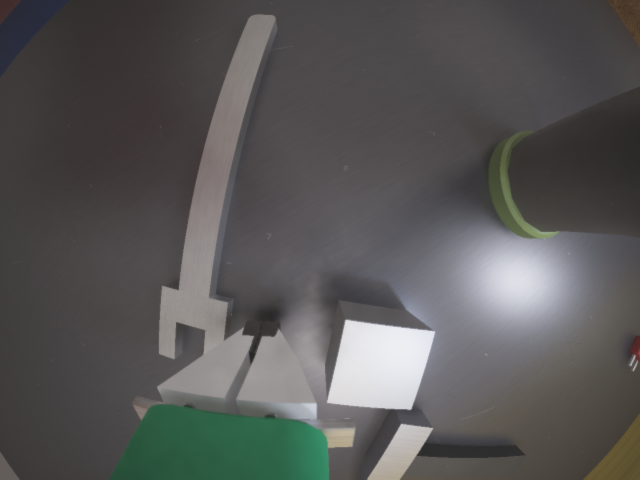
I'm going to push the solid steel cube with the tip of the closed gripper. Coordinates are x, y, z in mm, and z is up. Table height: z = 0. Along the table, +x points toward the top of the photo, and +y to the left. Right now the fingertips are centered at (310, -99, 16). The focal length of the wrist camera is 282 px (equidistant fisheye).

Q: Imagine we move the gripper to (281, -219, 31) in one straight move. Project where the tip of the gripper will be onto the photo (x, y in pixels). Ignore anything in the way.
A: (446, 371)

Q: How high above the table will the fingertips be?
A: 31 mm

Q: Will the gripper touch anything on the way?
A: Yes.
